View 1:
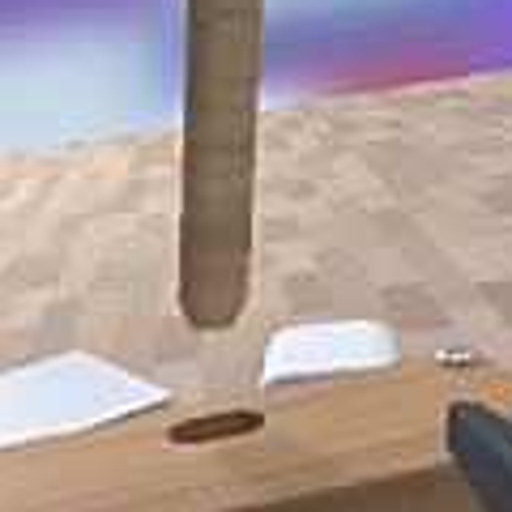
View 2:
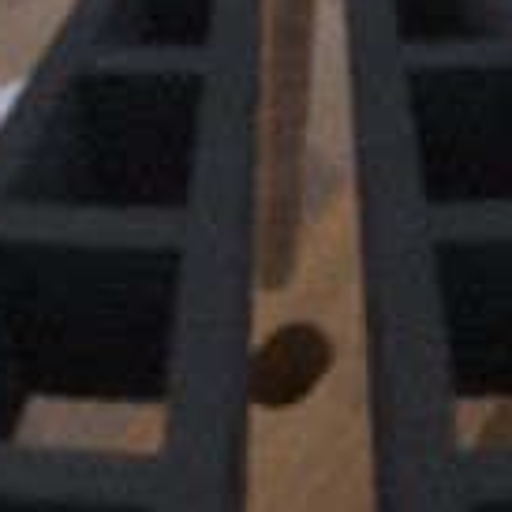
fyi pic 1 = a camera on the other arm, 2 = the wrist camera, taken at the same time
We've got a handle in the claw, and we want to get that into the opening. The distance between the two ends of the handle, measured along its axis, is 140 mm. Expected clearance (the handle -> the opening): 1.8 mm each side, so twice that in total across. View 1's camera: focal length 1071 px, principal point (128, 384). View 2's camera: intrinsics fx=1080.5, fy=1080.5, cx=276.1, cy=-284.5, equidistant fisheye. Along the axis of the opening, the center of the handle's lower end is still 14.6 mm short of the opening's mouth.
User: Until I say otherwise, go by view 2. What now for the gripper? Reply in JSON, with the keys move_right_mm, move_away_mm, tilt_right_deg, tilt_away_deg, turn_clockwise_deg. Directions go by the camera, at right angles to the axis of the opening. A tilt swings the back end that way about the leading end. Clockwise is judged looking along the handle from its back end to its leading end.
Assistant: {"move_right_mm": 1.3, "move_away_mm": -3.7, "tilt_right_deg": -6, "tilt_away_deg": -9, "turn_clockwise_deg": 26}
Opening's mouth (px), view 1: (215, 426)
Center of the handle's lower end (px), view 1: (212, 326)
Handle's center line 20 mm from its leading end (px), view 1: (217, 191)
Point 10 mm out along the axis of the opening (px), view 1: (206, 365)
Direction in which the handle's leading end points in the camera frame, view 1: [-0.01, 0.95, 0.31]
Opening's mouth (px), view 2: (288, 364)
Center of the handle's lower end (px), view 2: (271, 275)
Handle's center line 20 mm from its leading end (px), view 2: (279, 145)
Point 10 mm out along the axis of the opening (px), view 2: (285, 319)
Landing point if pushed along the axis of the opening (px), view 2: (276, 343)
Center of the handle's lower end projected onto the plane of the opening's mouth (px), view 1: (225, 416)
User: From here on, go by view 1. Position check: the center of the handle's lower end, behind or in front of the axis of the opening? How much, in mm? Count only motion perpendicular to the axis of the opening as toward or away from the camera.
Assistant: Behind, 3.5 mm
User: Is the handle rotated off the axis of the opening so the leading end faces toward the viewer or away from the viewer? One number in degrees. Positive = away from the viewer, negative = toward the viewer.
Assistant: -2
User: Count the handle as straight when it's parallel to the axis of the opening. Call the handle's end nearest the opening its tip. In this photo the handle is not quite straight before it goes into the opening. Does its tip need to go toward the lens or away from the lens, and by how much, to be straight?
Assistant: Away from the lens, 2°
